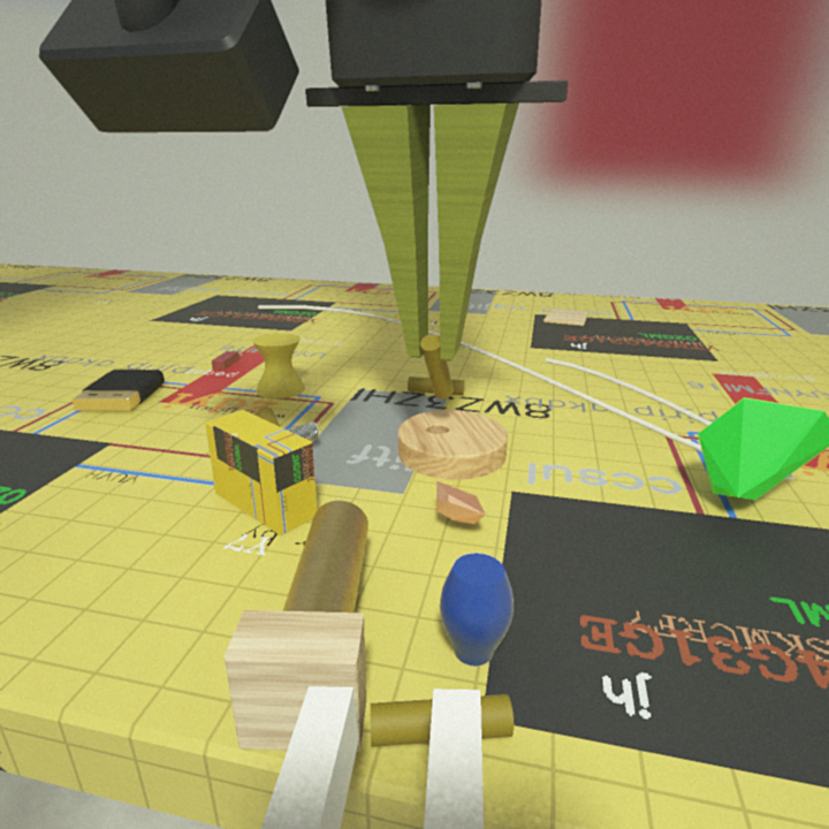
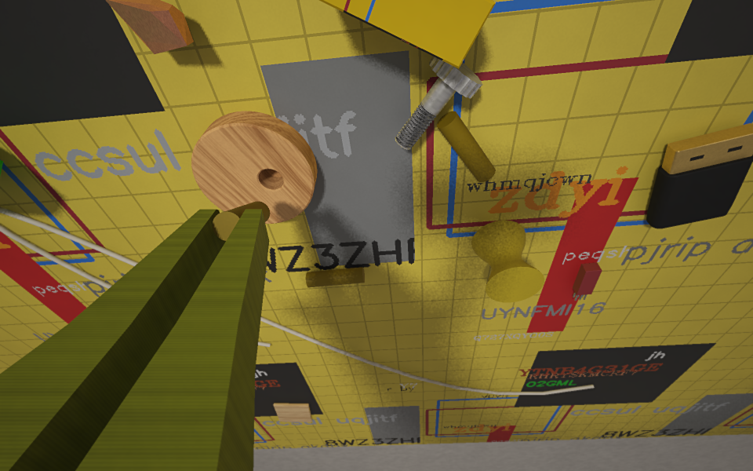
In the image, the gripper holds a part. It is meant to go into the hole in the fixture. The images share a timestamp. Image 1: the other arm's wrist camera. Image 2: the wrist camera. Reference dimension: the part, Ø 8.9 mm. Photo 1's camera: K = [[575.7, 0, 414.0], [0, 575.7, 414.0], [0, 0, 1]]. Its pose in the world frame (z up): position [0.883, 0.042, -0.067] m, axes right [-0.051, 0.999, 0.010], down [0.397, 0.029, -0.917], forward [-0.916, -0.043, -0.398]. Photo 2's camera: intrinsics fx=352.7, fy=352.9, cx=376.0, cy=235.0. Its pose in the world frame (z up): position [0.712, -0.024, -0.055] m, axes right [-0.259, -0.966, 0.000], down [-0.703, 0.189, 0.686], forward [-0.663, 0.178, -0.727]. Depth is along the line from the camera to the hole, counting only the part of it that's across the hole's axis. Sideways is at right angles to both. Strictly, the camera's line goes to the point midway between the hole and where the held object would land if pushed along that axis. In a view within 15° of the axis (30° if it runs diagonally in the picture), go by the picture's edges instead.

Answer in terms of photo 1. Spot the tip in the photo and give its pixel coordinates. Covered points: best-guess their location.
x=443, y=391
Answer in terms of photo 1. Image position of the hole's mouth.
x=437, y=428
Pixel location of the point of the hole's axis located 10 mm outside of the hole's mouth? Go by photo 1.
x=438, y=408
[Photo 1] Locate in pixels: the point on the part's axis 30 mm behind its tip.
x=432, y=346
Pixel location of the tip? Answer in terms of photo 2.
x=258, y=212
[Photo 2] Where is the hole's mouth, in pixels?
x=270, y=180
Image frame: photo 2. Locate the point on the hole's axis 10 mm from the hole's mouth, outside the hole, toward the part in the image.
x=265, y=194
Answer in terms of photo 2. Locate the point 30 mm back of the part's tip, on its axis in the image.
x=230, y=225
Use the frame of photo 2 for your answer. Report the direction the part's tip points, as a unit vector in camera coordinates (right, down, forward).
[-0.04, -0.19, 0.98]
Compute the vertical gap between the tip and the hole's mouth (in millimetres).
17.9 mm
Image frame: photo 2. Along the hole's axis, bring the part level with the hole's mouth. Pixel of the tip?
x=268, y=185
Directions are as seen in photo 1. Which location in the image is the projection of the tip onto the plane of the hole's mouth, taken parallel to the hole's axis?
x=442, y=426
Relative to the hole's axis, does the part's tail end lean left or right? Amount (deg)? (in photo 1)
Left, 10°
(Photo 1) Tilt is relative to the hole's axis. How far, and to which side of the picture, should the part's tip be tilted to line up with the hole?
10° to the left
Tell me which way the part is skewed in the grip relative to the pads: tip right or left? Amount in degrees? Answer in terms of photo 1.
Right, 3°
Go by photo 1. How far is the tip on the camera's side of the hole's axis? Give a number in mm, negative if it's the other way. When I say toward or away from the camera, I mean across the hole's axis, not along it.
-2.4
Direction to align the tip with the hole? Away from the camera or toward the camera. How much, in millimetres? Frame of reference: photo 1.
Toward, 2.4 mm
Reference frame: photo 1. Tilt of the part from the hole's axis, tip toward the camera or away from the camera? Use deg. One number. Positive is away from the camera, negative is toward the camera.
31
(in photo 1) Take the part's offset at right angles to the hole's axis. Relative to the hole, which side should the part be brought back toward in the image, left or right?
Left
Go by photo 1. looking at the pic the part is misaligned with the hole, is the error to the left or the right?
to the right
